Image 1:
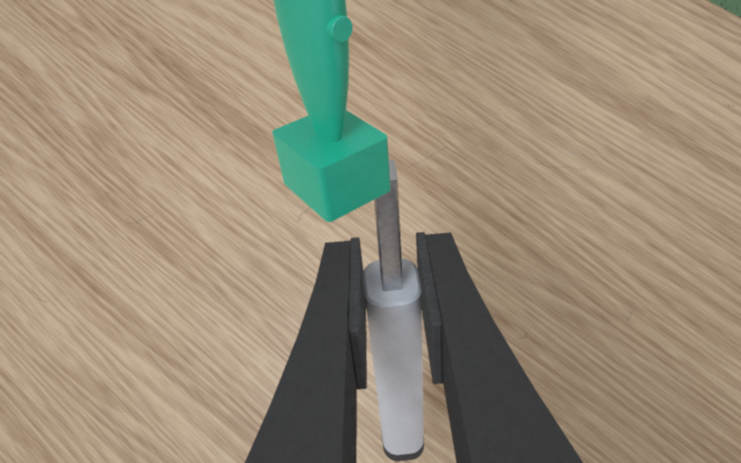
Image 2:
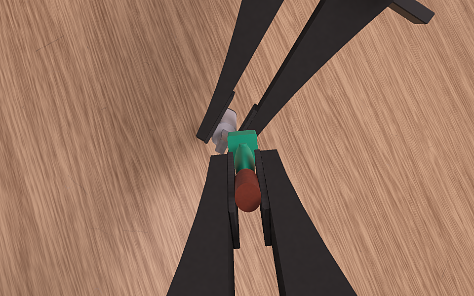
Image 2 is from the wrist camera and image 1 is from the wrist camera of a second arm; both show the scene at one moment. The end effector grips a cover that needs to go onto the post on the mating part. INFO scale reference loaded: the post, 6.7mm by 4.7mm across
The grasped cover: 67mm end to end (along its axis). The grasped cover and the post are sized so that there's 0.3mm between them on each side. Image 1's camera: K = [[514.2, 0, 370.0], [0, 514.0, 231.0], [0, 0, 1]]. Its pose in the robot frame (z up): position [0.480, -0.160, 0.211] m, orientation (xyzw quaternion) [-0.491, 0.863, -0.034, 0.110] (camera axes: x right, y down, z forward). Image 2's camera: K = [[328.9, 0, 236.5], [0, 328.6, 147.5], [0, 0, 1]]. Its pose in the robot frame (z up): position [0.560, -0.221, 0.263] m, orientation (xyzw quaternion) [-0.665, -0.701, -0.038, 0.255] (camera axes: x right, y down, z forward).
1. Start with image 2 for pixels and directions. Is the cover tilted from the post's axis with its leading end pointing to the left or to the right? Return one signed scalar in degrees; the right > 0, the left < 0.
0

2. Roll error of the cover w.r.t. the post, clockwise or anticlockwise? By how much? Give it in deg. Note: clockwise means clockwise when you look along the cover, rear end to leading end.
anticlockwise, 33°

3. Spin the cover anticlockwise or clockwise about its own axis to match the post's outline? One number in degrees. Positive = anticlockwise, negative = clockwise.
-33
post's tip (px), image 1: (383, 170)
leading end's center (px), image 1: (336, 187)
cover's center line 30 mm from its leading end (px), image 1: (310, 14)
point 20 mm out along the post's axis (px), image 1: (376, 68)
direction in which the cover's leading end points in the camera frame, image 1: [0.08, 0.75, 0.66]
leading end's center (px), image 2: (242, 146)
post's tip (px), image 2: (221, 147)
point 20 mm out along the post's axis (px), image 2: (219, 157)
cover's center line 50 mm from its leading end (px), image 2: (246, 178)
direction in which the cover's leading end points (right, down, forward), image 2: [-0.01, -0.23, 0.97]
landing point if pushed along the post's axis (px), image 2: (242, 145)
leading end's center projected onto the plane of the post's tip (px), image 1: (337, 193)
